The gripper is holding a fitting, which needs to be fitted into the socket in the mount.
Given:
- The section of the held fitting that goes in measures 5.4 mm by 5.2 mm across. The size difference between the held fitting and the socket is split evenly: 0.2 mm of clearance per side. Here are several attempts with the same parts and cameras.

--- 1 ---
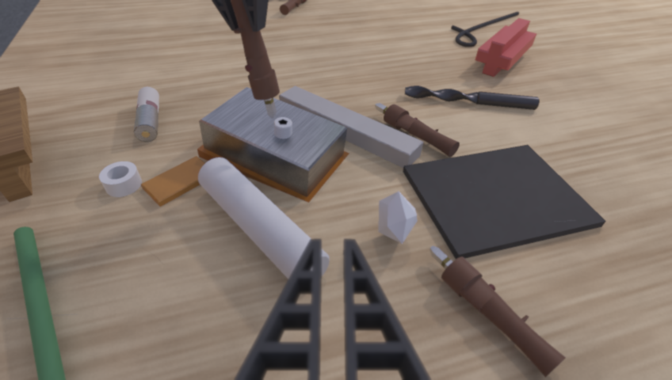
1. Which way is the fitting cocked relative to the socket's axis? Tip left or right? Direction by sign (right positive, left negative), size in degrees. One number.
+12

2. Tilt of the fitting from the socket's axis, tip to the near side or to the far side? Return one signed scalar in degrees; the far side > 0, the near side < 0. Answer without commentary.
-9

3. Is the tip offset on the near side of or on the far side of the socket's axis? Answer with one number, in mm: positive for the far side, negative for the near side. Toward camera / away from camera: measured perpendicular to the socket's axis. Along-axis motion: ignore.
-3.6

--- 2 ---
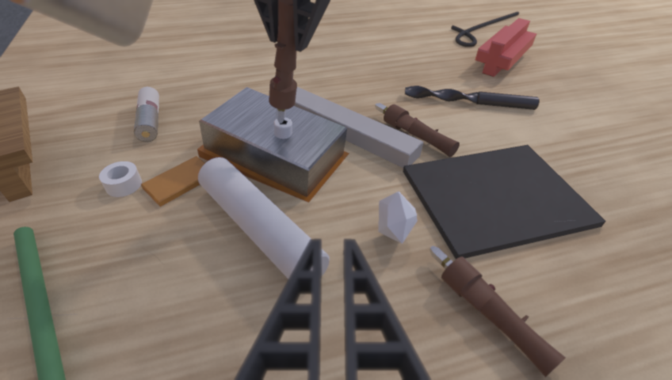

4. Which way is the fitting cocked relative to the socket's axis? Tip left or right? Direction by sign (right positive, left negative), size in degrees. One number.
-4

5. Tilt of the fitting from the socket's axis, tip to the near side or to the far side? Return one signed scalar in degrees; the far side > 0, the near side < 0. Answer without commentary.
+3

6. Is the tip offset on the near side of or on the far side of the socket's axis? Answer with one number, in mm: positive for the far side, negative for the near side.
-2.6

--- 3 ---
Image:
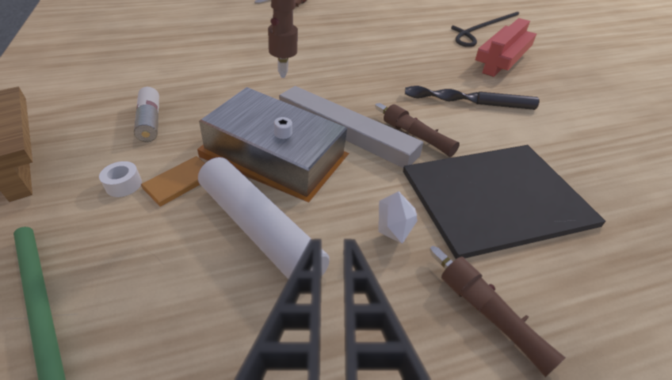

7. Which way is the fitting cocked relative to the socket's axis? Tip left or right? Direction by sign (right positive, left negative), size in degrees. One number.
0

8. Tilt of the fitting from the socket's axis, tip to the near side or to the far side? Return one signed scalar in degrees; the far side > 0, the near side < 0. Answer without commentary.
0

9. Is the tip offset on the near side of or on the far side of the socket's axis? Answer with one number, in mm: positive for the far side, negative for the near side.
0.0

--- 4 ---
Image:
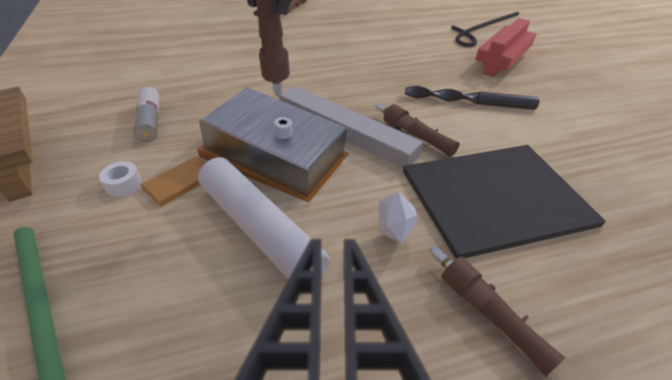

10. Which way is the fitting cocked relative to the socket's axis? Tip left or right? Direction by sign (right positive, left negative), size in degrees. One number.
+5

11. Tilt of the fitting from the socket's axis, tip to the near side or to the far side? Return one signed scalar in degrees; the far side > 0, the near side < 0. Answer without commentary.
+7

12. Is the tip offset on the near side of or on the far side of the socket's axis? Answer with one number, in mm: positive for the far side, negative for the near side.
-2.5

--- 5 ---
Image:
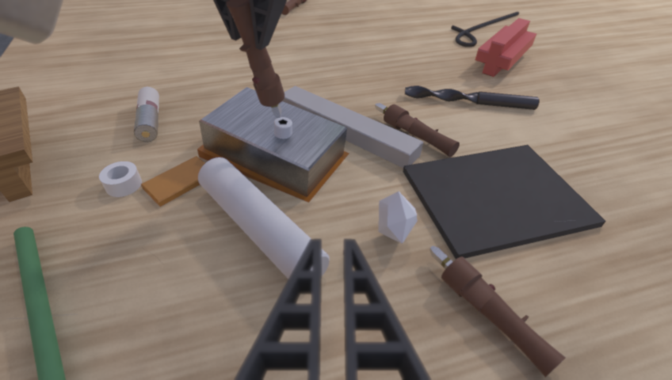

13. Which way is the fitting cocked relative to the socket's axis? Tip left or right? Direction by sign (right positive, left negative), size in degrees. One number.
+14

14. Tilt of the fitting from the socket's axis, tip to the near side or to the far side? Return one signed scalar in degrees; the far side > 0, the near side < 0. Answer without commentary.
+7

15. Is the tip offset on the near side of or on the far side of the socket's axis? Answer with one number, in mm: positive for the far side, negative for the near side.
+1.5

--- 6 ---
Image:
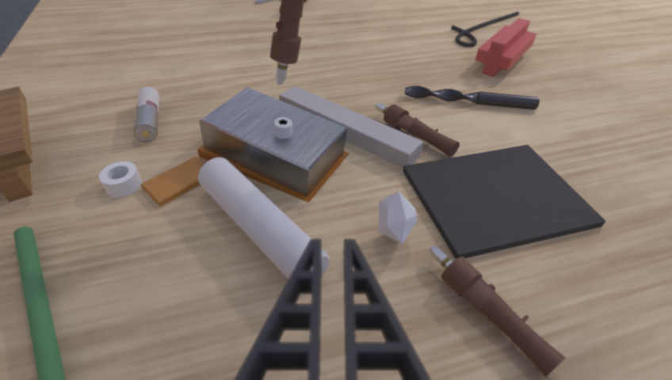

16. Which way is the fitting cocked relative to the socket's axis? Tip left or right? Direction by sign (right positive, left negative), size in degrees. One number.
-9

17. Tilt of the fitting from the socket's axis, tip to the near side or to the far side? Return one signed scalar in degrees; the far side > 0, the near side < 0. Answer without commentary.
-7

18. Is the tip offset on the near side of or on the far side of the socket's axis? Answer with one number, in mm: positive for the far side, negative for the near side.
+1.1

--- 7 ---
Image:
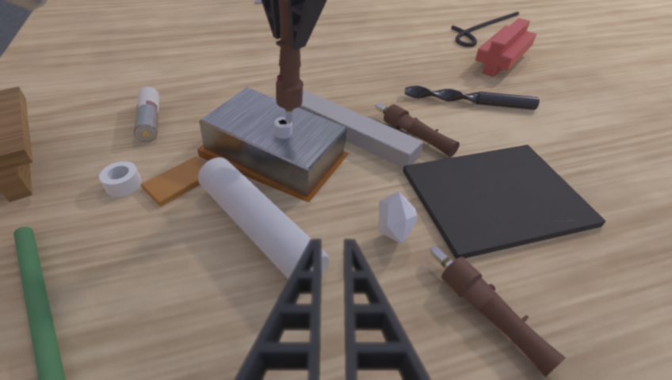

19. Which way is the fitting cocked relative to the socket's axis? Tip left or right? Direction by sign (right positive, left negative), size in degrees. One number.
0

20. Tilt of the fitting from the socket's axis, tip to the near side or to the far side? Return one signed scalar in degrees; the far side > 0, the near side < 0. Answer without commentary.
0

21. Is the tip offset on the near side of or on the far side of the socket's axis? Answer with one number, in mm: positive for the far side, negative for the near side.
-2.8

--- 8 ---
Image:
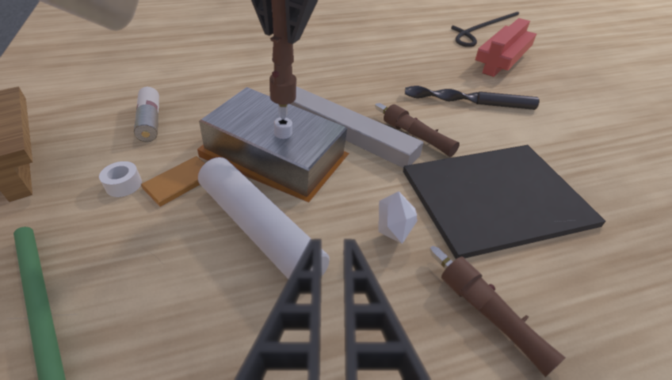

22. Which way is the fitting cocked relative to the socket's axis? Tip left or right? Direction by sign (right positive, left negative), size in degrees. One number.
0

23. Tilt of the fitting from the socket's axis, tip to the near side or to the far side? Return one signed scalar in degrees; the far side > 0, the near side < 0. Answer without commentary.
0

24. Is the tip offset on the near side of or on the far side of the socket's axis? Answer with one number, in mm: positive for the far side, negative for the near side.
0.0
